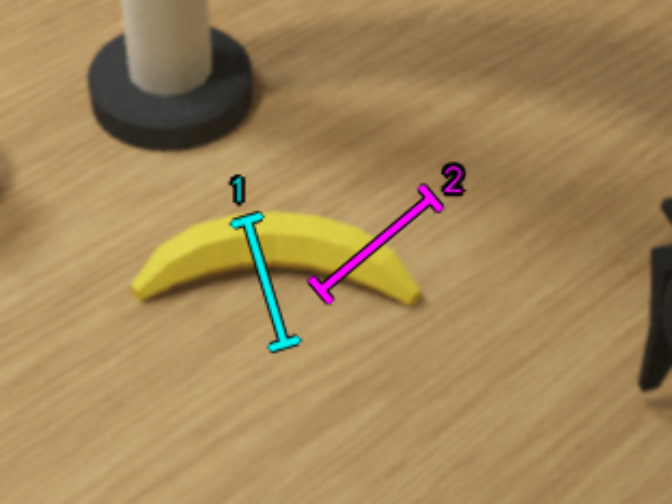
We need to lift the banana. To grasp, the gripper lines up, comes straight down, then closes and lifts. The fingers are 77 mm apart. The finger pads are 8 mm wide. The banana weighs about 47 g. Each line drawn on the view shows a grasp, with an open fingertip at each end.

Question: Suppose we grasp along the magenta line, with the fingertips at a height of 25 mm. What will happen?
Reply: The fingers miss it, and close on air.
